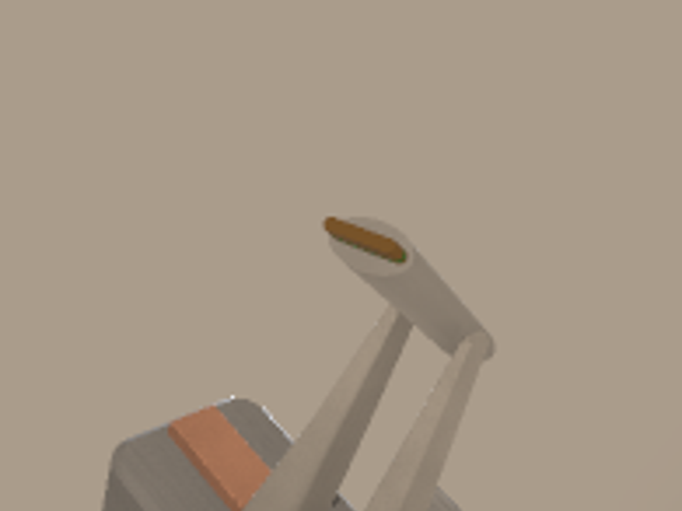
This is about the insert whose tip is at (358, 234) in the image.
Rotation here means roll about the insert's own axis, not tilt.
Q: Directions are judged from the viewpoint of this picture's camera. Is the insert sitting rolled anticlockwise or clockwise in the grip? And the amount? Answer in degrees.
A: Anticlockwise, 19°

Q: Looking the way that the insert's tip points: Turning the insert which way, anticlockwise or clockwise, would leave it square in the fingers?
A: Anticlockwise

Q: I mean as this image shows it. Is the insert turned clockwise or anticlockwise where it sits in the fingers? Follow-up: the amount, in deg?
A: Anticlockwise, 19°
